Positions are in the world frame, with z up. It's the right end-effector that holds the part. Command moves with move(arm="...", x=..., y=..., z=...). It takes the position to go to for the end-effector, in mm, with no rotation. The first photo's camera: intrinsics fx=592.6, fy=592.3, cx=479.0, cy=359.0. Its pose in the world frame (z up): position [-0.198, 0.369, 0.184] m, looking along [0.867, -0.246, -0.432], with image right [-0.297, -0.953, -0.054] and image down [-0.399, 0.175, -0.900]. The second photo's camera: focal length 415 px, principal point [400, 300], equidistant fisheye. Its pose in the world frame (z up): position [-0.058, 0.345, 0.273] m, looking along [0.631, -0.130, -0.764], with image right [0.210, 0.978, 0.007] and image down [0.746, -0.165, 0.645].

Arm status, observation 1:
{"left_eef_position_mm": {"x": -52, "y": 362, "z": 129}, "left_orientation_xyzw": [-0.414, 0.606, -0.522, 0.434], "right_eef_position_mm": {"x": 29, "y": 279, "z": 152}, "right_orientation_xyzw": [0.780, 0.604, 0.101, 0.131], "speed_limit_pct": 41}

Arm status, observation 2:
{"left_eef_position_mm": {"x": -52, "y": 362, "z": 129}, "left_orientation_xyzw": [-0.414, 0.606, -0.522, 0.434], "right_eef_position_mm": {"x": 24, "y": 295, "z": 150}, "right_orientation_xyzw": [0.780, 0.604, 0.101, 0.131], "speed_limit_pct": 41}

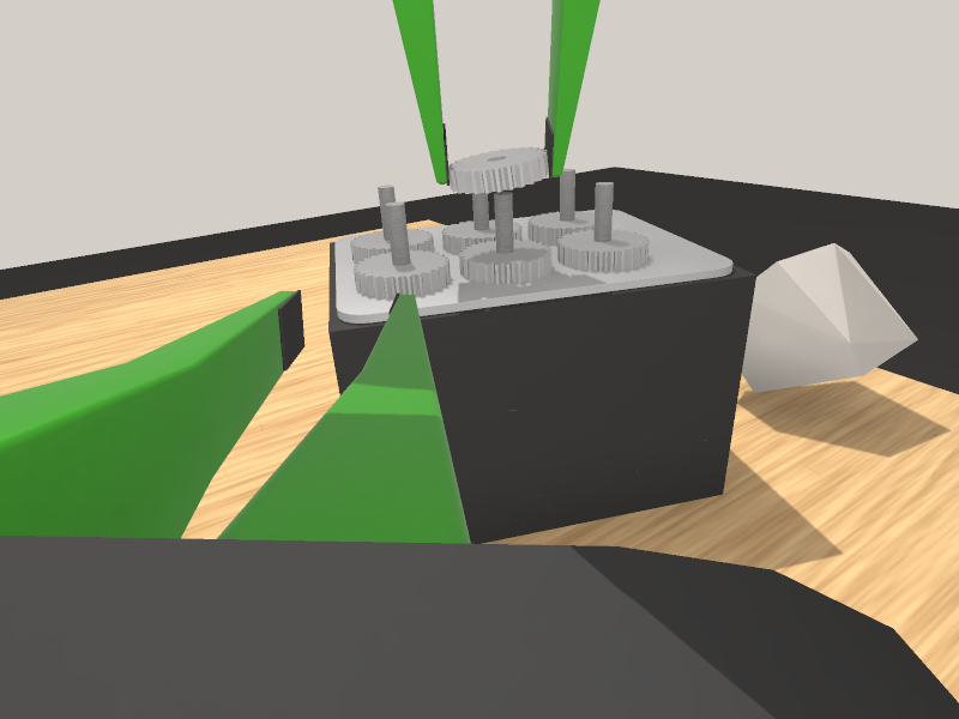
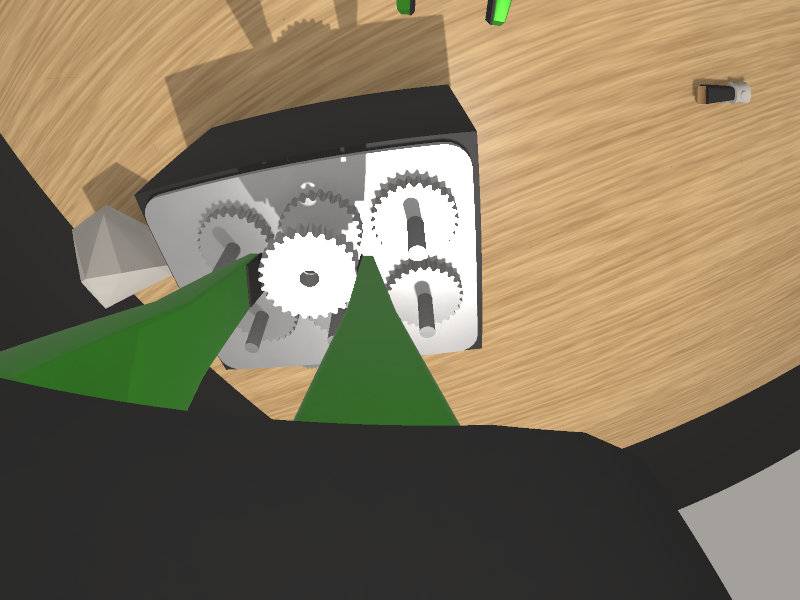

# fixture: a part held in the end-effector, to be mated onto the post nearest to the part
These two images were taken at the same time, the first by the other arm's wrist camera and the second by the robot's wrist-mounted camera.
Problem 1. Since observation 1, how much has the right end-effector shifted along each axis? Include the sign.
{"x": -5, "y": 16, "z": -2}
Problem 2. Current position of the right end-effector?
{"x": 24, "y": 295, "z": 150}
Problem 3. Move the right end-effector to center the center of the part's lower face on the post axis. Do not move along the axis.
move(arm="right", x=27, y=293, z=150)
